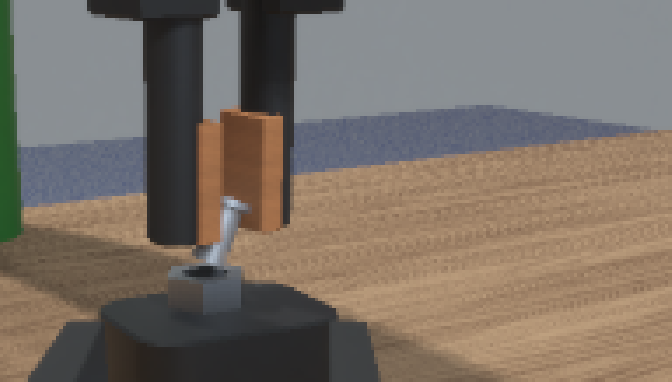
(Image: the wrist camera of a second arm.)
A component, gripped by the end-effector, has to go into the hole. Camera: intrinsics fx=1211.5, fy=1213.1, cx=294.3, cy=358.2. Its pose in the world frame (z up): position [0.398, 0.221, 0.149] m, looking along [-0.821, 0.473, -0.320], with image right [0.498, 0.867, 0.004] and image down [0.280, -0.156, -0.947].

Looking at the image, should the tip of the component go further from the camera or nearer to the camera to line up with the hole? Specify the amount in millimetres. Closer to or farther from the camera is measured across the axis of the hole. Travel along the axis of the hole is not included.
Hard to tell from this view: probably between 3.0 mm nearer and 13.0 mm further. A closer look or another angle would help.
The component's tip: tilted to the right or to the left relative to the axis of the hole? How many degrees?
19° left
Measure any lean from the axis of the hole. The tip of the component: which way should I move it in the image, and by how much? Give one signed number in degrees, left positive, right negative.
-19°
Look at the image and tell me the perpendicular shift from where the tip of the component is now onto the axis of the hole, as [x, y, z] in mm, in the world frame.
[-1.0, -0.2, 0.0]
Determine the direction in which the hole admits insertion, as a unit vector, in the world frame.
[0.00, 0.00, -1.00]
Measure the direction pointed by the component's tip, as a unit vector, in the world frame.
[0.06, -0.39, -0.92]
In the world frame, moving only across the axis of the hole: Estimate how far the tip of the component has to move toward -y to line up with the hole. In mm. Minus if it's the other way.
0.2
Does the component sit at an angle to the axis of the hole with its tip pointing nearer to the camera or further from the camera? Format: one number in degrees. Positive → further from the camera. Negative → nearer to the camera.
-14
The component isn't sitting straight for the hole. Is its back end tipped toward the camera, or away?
Away
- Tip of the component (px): [208, 262]
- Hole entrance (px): [205, 272]
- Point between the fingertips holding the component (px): [221, 231]
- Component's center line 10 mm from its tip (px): [219, 227]
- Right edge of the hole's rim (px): [228, 272]
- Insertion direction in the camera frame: [0.00, 0.95, 0.32]
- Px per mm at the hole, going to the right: 3.7
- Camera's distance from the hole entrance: 33.1 cm
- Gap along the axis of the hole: 3.0 mm
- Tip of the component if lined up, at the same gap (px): [205, 261]
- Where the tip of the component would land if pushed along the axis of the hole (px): [208, 273]
